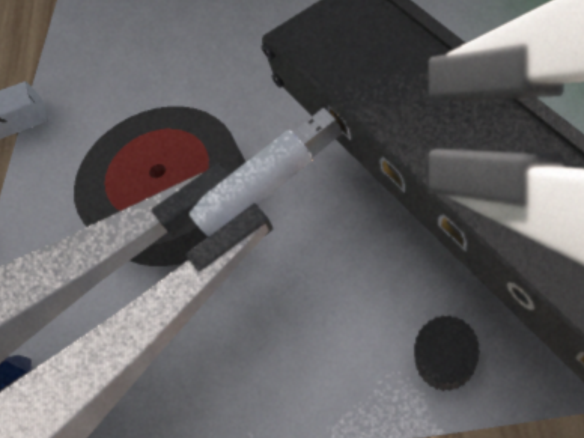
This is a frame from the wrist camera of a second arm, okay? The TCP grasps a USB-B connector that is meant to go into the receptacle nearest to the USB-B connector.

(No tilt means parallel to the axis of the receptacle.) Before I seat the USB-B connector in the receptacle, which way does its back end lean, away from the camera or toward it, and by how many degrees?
Away from the camera, by 6.0 degrees.
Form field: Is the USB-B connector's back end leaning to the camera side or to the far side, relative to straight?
The back end leans 6.0° to the far side.
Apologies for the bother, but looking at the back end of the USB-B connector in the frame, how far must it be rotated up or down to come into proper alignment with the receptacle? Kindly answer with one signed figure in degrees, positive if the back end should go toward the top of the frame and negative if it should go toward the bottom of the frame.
+2.7°
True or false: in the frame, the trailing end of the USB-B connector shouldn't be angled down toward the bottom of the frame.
True
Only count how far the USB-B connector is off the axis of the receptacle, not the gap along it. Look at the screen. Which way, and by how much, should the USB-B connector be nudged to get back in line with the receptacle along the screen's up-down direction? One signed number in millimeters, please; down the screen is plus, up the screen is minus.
+2 mm
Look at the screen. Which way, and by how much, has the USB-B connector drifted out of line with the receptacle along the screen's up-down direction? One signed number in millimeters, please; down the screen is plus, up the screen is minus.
-2 mm
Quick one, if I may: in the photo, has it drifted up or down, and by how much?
Up, 2 mm
